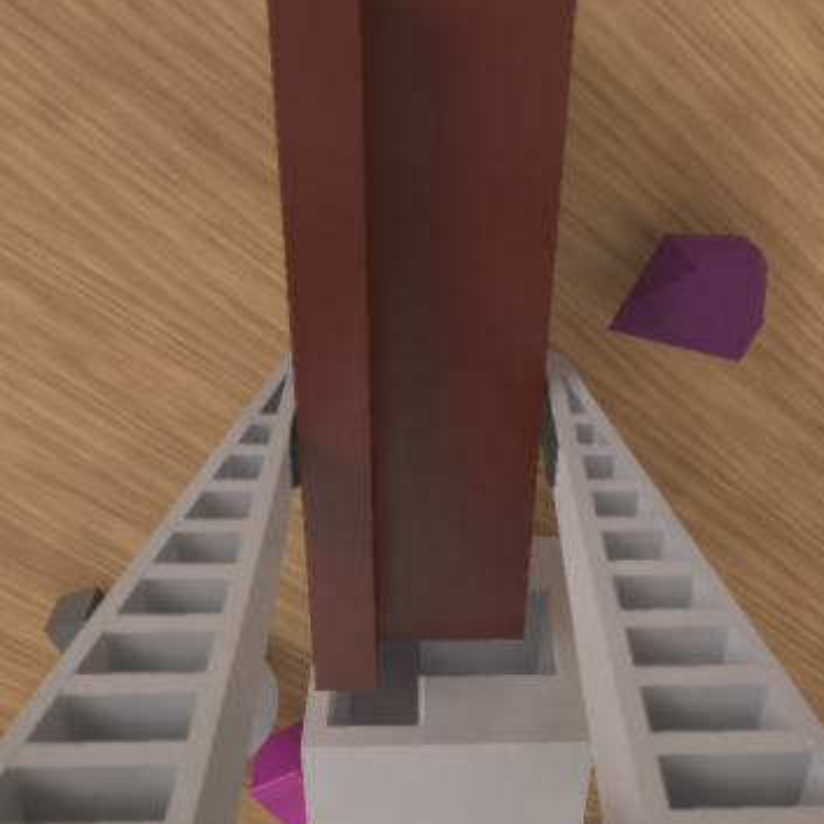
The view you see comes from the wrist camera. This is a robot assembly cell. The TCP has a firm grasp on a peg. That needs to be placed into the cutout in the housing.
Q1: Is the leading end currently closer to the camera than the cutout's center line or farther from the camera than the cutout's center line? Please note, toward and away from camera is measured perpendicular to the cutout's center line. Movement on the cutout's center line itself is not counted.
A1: closer

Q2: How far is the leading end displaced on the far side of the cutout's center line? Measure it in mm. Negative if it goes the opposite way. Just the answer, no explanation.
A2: -5.3

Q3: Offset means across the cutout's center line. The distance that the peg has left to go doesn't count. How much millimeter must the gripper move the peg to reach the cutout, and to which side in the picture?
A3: 4.7 mm to the right

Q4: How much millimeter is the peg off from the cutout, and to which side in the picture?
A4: 4.7 mm to the left

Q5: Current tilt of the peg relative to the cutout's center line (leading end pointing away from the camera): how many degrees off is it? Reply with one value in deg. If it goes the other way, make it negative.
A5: 0

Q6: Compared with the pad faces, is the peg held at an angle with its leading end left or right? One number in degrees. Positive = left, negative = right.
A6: 0

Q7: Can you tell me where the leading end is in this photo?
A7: (423, 607)

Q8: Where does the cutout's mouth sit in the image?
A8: (447, 628)

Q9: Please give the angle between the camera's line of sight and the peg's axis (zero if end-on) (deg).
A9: 43

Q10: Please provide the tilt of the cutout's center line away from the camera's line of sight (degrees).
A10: 42

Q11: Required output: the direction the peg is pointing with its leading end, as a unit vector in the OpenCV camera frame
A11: [-0.04, 0.88, 0.48]

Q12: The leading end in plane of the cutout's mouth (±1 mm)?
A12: no

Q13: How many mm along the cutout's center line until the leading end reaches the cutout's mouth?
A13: 11.7 mm

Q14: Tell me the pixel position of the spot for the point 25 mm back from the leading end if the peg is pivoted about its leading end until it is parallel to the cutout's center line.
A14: (424, 505)

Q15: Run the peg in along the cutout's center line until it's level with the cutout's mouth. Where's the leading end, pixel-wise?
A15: (423, 650)
